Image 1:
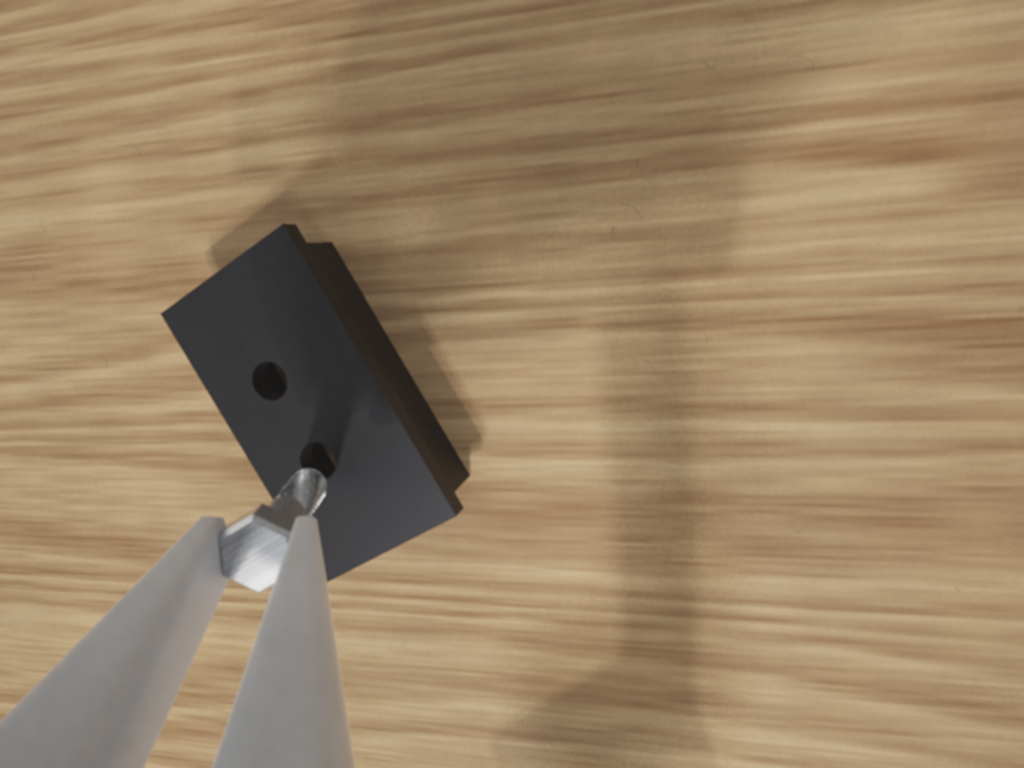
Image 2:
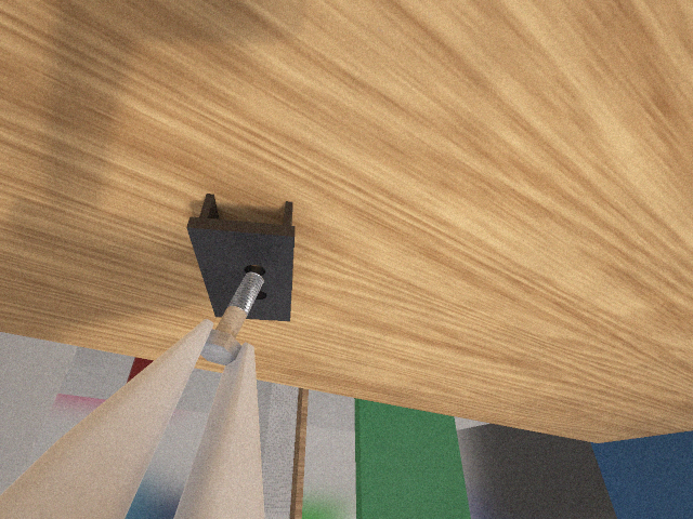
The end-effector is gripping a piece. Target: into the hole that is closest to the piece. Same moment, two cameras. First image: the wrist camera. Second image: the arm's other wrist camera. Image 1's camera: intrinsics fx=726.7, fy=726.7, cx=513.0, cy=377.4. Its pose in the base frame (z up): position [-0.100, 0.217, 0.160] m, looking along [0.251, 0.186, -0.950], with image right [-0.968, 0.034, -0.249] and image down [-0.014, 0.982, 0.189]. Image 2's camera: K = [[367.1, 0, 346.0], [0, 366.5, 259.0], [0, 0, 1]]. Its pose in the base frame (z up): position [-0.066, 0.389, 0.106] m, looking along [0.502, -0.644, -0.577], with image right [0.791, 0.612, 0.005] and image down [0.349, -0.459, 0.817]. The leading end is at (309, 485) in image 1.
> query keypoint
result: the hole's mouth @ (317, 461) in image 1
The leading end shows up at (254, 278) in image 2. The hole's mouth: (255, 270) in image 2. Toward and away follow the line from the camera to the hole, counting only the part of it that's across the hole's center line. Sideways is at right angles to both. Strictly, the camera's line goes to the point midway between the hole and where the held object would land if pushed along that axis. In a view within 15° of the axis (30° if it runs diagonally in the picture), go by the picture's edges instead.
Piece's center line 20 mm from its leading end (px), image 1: (282, 520)
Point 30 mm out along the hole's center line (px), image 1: (235, 510)
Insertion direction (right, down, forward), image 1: [0.25, -0.19, 0.95]
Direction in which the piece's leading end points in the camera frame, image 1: [-0.02, -0.19, 0.98]
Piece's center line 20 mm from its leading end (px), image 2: (233, 318)
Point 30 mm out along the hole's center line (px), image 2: (243, 337)
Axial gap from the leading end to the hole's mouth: 6 mm
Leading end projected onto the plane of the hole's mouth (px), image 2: (256, 266)
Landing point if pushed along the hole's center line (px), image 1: (322, 476)

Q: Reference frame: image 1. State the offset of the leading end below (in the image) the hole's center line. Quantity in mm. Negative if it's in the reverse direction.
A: 3

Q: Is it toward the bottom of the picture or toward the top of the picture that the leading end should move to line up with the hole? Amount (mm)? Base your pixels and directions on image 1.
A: 3 mm up

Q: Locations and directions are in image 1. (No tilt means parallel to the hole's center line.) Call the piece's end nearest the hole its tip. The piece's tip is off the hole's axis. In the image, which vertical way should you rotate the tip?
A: Down

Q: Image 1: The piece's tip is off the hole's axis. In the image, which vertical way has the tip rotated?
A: Up

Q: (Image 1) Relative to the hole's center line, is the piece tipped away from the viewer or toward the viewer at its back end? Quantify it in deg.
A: 13° toward

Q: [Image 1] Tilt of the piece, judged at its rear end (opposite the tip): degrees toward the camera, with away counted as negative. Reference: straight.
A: 13°
